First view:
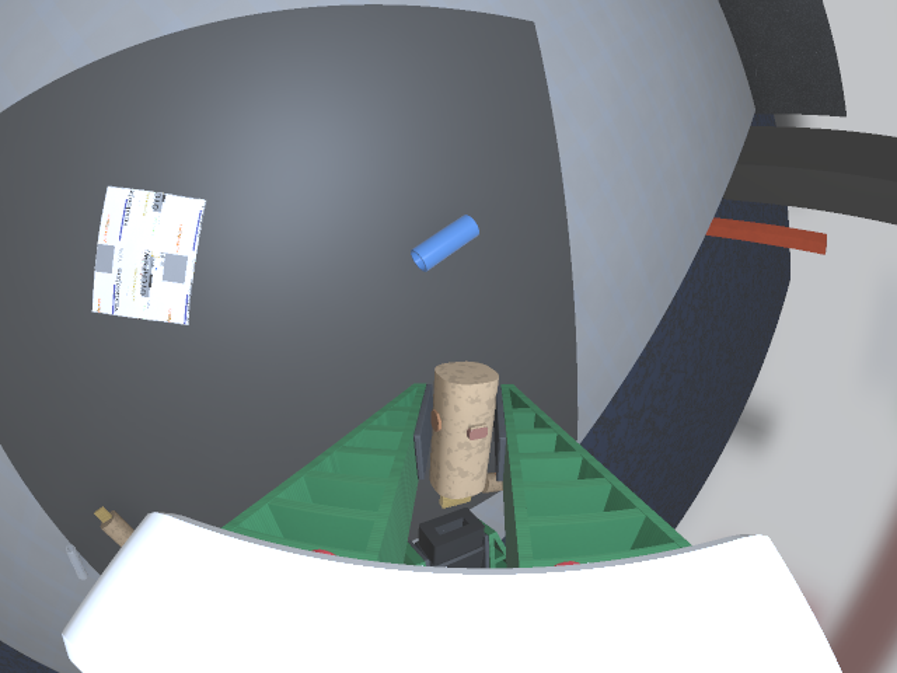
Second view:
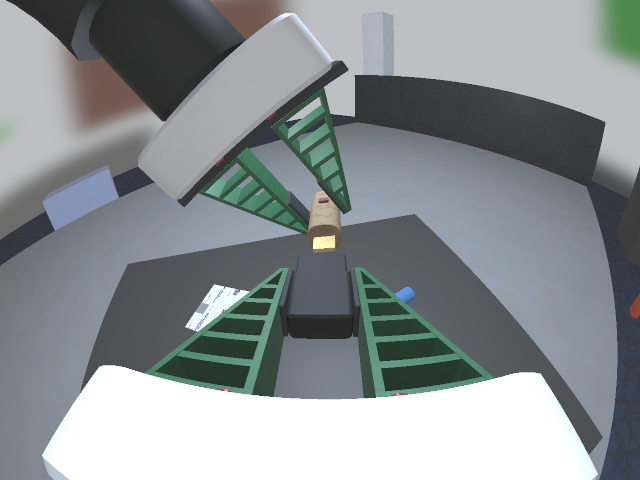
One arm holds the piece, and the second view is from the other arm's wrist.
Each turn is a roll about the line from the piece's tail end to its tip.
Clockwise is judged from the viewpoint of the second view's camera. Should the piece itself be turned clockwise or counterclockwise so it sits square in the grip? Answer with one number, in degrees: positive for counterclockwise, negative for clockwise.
29
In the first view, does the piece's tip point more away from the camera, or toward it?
Away
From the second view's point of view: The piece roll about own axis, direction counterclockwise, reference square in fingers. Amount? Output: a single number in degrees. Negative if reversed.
-29
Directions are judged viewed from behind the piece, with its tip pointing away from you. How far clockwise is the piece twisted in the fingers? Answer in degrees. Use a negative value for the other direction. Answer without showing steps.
-29
